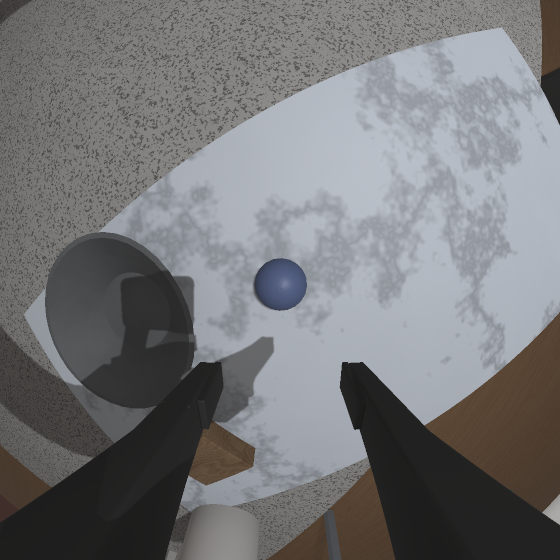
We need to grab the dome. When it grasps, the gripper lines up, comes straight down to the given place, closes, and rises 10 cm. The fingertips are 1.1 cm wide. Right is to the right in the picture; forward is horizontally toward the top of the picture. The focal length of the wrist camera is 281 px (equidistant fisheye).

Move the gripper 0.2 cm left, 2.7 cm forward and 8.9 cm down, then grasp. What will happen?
It slips out of the fingers as they lift.

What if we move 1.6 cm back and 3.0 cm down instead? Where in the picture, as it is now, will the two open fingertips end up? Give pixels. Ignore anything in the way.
(237, 372) and (326, 372)

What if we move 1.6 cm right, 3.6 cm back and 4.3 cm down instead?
(272, 392) and (349, 390)
